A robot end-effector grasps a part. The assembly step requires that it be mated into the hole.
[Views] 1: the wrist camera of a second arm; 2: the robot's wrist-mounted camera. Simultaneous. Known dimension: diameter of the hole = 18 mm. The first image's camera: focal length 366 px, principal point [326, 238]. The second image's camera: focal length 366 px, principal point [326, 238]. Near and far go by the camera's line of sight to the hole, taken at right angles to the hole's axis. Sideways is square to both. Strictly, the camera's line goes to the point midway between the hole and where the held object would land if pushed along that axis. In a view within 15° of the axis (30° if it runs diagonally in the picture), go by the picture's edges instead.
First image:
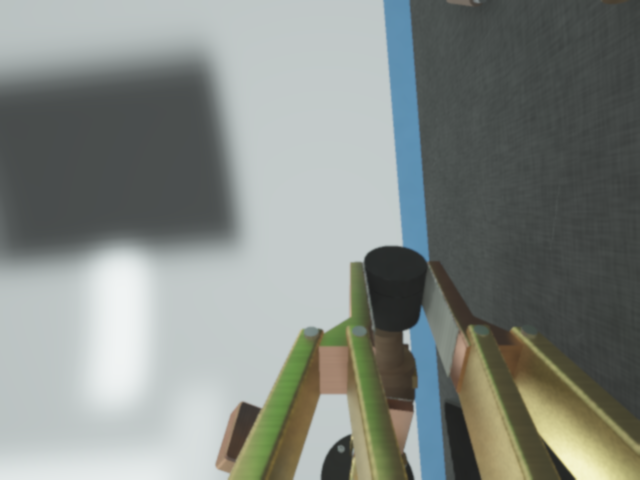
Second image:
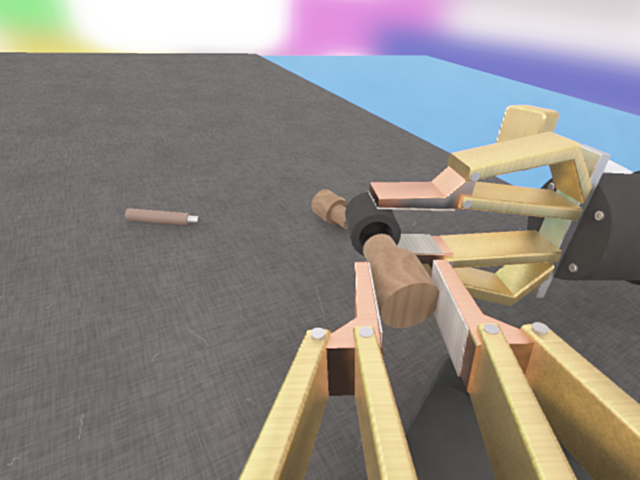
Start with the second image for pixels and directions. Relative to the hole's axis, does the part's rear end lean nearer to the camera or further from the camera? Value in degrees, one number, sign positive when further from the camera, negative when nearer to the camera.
9

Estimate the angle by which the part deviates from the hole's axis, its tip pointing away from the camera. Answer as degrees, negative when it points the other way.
-9

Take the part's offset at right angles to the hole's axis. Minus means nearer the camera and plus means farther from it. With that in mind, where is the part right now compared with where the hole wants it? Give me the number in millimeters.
-1.4 mm

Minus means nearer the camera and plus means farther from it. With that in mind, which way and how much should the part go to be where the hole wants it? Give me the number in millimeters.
+1.4 mm

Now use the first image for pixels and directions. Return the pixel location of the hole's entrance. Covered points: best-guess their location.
[390, 311]

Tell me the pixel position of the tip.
[386, 327]

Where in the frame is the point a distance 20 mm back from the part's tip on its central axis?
[388, 361]

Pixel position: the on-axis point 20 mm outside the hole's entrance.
[387, 342]

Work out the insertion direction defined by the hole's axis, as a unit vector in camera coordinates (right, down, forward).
[-0.01, -0.86, -0.51]

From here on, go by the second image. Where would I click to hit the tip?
[378, 246]

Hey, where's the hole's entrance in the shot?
[376, 236]

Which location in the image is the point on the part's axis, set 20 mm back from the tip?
[392, 273]

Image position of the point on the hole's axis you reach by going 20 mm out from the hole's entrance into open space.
[383, 257]

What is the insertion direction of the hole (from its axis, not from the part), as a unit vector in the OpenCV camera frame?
[-0.07, -0.51, 0.86]

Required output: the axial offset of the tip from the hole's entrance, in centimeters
1.14

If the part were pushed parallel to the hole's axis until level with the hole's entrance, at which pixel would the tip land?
[373, 235]

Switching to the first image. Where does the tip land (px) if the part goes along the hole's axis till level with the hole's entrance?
[388, 309]

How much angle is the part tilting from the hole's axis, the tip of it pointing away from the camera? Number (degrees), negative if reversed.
8

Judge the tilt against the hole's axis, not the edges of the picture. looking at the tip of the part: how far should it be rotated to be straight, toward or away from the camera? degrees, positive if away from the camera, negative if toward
-8°
